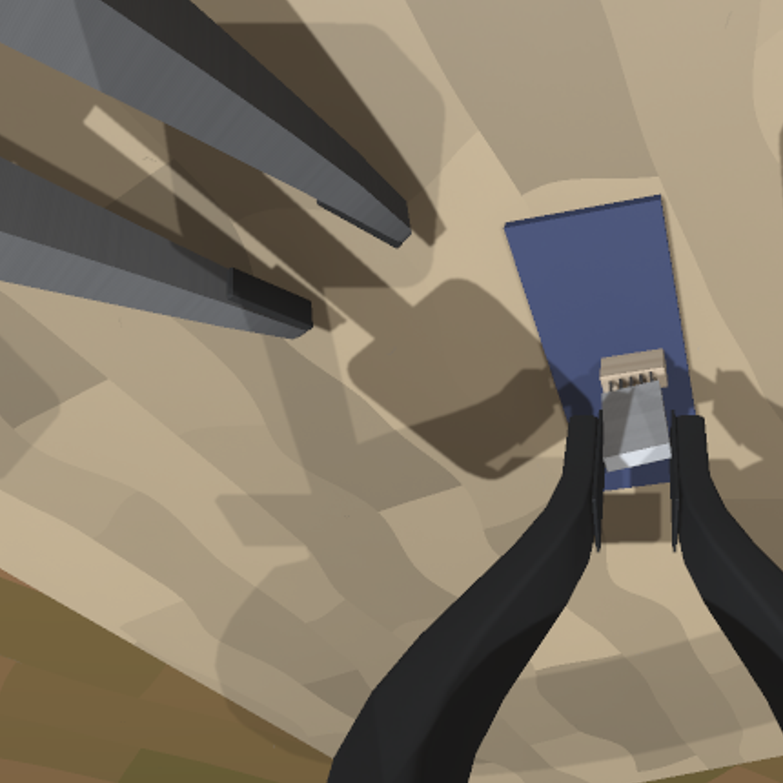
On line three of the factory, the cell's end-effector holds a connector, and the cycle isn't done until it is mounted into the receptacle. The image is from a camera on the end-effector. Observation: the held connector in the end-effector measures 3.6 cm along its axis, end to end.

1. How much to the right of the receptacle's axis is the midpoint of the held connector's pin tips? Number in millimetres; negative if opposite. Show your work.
Tip at (630, 377), receptacle at (633, 382)
Gap along the axis ≈ 0.6 mm
Pushed straight in, it lands at (630, 376)
Its miss has a component of 3.4 px left
Scale that way ≈ 4.05 px/mm
Offset = 3.4 / 4.05 = 0.8 mm
So: -0.8

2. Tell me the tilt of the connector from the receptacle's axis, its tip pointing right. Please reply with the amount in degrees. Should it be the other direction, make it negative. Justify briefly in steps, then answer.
Tip at (630, 377)
30 mm back along its center line: (636, 443)
If it were straight, that would be at (630, 460)
The difference has a component of 6.7 px right
At about 4.78 px/mm, that's 6.7 / 4.78 = 1.4 mm
Its tail end leans asin(1.4 / 30) = 3° that way, so its tip points left
So: -3

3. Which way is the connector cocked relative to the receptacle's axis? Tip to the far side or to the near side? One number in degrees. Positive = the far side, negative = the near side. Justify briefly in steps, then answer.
If it were straight, the connector would be seen about 35° from end-on
It's seen about 27° from end-on
Its tail end leans 35 - 27 = 8° to the near side, so its tip points to the far side
So: 8

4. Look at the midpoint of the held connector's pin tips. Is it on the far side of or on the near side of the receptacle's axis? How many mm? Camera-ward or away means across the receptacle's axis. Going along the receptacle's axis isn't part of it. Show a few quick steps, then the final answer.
Tip at (630, 377), receptacle at (633, 382)
Gap along the axis ≈ 0.6 mm
Pushed straight in, it lands at (630, 376)
Its miss has a component of 6.5 px to the near side
Scale that way ≈ 3.32 px/mm
Offset = 6.5 / 3.32 = 2.0 mm
So: Near side, 2.0 mm

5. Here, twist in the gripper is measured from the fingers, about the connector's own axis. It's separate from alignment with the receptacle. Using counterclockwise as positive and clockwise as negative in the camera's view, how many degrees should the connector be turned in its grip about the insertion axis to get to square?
-13°

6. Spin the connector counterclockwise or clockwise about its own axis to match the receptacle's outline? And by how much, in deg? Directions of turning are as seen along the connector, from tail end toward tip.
Clockwise, 3 degrees
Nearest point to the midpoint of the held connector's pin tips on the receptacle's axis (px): (633, 384)
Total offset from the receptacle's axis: 2.1 mm
